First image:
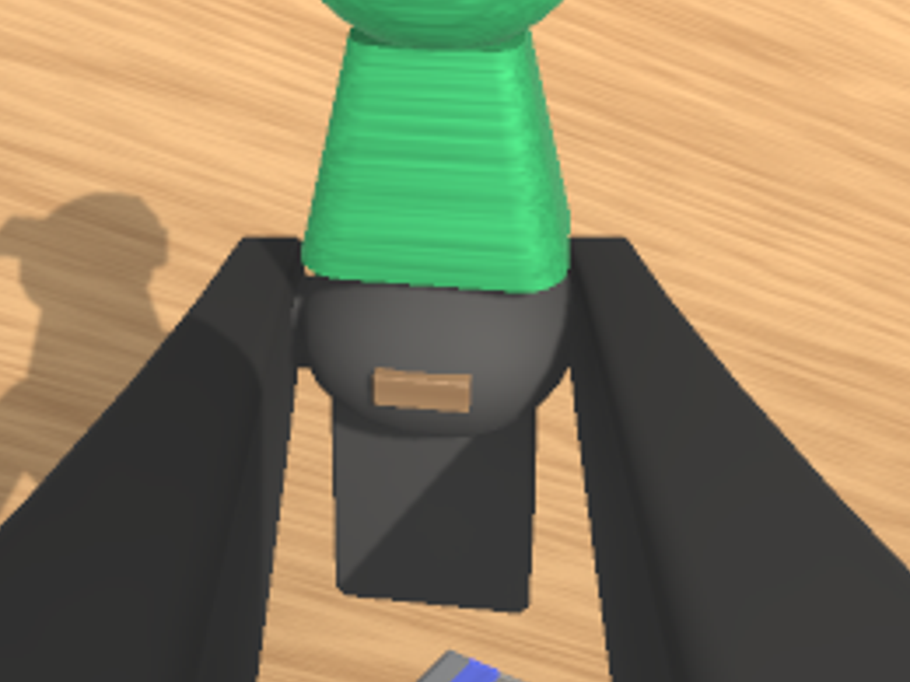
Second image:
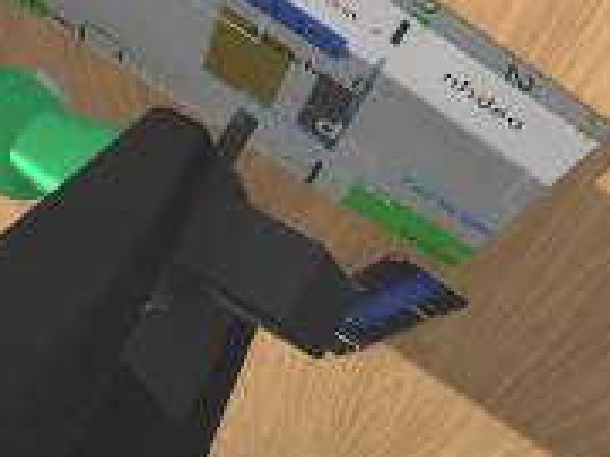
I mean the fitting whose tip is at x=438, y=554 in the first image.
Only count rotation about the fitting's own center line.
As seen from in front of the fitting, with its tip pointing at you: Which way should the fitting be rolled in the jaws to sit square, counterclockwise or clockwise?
Clockwise
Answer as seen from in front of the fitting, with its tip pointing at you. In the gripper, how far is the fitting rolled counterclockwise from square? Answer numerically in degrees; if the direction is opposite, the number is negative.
+7
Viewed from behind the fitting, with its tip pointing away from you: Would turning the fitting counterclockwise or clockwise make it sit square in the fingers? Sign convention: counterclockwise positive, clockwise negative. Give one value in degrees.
+7
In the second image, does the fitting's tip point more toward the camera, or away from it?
Toward
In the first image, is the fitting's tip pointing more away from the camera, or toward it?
Away
